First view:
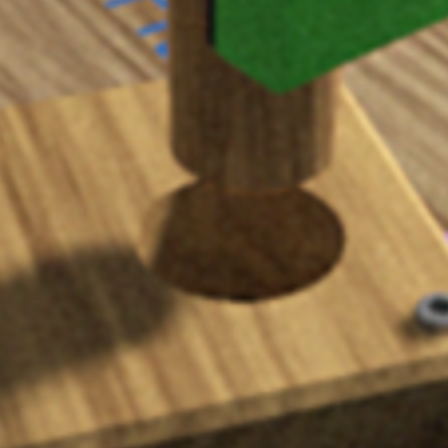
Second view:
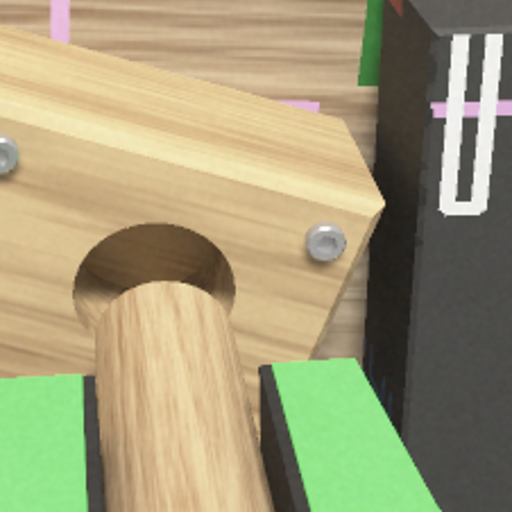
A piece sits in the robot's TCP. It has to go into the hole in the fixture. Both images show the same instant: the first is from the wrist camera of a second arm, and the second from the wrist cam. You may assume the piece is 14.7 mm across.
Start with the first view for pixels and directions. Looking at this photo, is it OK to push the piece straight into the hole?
Yes. It's lined up and straight, so slide it straight in.
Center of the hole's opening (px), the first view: (241, 236)
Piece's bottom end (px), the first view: (253, 156)
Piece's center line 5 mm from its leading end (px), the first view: (254, 107)
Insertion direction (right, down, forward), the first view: [-0.04, 0.82, 0.58]
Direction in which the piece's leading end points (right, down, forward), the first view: [-0.04, 0.82, 0.57]
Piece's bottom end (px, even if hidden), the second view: (162, 330)
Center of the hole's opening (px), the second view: (153, 293)
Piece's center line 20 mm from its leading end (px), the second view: (181, 466)
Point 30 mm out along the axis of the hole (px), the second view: (181, 489)
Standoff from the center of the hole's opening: 8.2 mm
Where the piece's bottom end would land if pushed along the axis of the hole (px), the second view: (156, 285)
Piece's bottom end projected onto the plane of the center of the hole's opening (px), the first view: (252, 233)
